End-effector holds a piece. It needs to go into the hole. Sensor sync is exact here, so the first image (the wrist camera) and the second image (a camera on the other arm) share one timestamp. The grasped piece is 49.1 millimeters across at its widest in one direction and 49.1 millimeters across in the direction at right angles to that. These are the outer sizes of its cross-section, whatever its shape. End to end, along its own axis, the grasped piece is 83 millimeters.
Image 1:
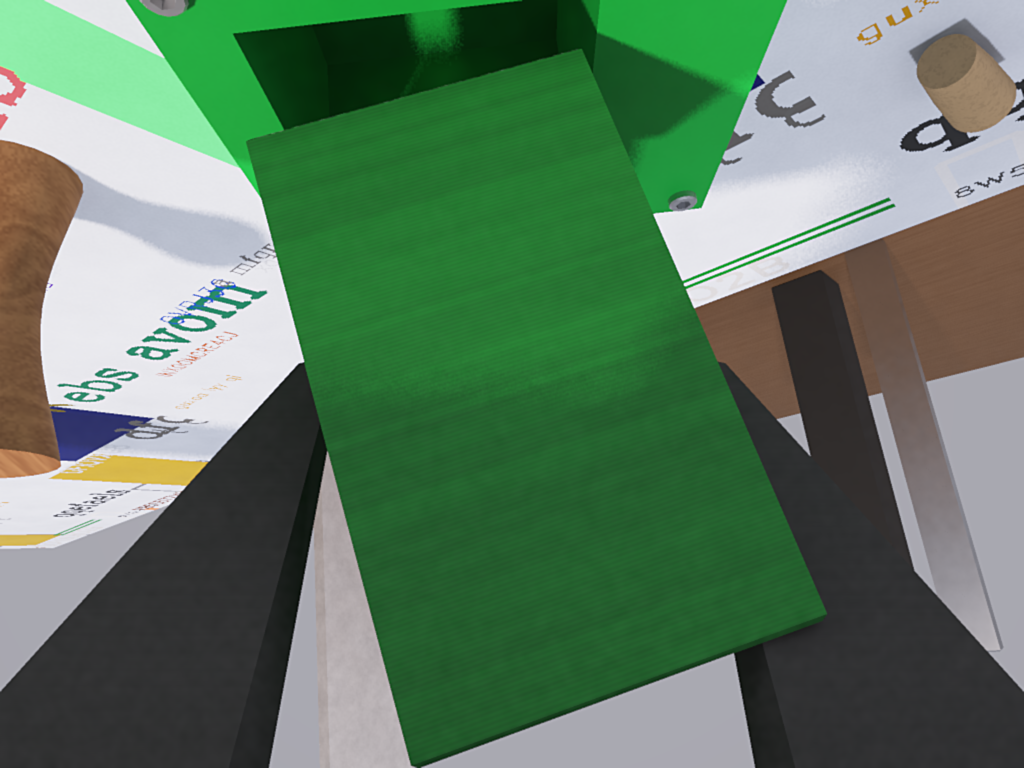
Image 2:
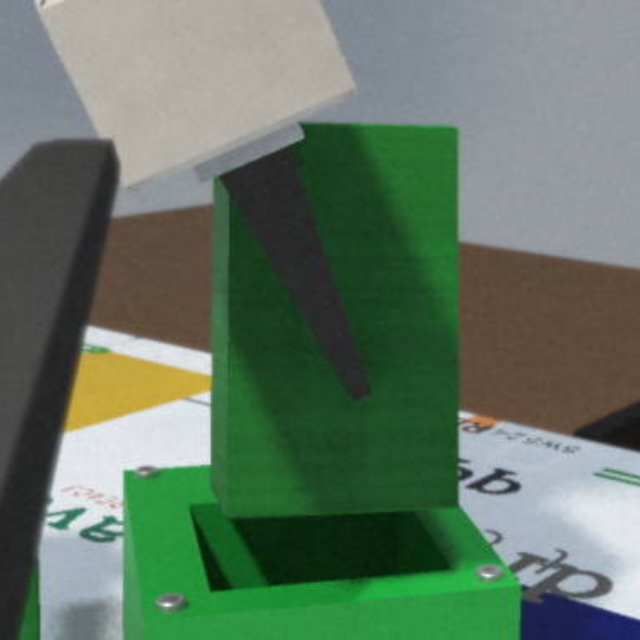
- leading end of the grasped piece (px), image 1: [433, 185]
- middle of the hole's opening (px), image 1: [440, 129]
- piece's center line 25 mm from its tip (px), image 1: [477, 313]
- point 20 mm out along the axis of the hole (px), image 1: [450, 231]
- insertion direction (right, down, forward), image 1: [-0.11, -0.95, 0.29]
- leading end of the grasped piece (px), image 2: [327, 498]
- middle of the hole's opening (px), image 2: [314, 535]
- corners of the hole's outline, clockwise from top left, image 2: [188, 504], [399, 489], [453, 569], [210, 592]
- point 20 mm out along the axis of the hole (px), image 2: [315, 450]
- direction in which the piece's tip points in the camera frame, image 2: [0.01, 1.00, -0.08]
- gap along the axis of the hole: 9.4 mm
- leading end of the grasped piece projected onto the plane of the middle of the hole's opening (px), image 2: [327, 538]
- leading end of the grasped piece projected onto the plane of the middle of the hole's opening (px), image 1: [429, 139]
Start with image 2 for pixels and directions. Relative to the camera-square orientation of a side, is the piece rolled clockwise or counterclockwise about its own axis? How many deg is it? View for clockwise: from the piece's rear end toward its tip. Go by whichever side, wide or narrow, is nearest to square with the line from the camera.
8° counterclockwise
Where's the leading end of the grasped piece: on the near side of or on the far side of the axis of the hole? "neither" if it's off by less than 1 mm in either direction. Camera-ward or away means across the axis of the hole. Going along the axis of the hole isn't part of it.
near side
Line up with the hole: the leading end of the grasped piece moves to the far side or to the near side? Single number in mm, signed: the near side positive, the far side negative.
-1.8
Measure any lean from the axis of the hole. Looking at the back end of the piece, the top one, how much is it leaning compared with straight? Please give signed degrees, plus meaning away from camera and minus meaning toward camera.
+12°
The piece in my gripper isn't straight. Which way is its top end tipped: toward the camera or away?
Away from the camera.
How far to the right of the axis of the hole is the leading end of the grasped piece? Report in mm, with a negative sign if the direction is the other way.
+2.9
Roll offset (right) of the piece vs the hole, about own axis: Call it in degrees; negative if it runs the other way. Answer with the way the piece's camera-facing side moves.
-2
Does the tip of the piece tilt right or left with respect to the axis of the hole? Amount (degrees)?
1° right
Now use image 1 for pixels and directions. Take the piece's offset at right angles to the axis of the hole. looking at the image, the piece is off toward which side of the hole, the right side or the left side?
the left side
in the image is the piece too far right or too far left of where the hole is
too far left
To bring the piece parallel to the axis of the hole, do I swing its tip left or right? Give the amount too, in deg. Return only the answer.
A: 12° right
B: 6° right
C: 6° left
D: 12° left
A
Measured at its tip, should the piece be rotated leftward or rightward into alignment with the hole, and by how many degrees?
Rightward, 12°
